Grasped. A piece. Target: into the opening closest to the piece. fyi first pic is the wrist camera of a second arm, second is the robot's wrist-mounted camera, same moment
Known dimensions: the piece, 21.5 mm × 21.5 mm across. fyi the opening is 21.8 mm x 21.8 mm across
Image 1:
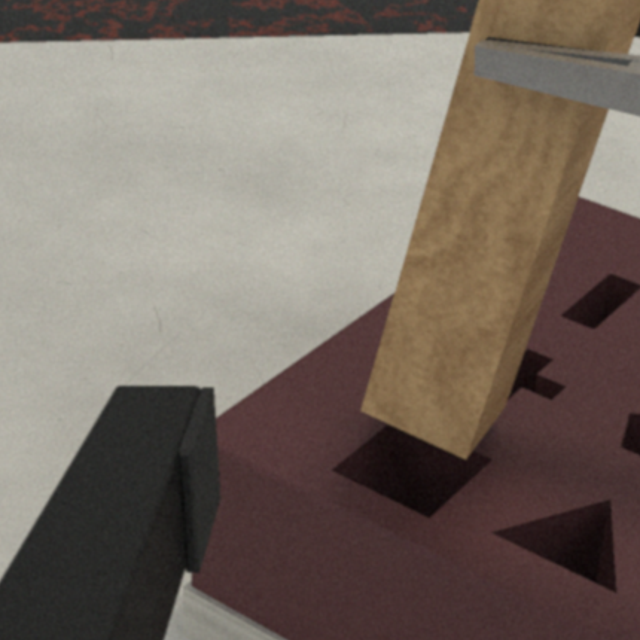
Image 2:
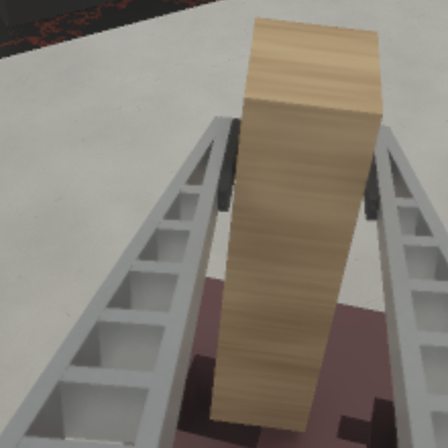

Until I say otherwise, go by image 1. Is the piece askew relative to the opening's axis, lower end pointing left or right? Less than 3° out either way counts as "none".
Left

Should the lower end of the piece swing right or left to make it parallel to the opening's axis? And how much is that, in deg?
10° right

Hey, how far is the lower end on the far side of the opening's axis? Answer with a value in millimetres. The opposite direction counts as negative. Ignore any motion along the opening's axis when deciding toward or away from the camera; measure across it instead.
8

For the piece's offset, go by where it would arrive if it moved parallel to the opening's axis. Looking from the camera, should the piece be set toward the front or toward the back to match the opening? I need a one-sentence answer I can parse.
It should be set toward the front.

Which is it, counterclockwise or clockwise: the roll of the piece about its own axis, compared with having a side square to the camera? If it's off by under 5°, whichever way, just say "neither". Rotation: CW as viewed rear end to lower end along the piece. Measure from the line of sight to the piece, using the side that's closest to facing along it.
Clockwise

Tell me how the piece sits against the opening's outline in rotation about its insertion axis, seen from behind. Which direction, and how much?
Counterclockwise, 11 degrees

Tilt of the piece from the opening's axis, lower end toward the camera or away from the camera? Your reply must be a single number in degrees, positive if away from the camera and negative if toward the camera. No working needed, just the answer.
-3

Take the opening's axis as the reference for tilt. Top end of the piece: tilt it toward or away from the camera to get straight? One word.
toward

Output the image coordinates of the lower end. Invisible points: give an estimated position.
(434, 409)

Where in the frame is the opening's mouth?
(412, 464)

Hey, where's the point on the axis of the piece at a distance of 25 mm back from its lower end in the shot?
(470, 297)

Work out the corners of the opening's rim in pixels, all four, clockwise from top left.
(331, 470), (398, 415), (492, 459), (429, 518)

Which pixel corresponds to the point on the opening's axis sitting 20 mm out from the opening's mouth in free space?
(420, 376)

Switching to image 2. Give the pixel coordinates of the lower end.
(261, 381)

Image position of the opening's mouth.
(223, 398)

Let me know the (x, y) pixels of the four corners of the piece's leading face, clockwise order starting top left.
(220, 334), (307, 346), (304, 432), (209, 419)

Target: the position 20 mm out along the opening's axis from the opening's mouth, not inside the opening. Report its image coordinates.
(221, 339)

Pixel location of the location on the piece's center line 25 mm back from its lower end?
(271, 318)

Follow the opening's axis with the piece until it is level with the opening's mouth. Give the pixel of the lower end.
(261, 401)

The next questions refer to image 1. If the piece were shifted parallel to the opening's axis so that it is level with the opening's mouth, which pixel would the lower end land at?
(431, 439)
